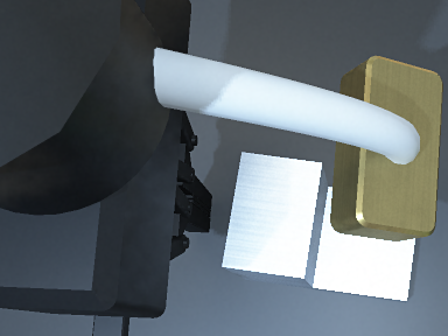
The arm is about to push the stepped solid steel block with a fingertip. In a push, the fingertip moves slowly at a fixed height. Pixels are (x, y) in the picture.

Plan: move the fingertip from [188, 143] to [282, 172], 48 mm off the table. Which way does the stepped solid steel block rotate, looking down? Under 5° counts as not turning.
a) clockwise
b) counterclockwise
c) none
a
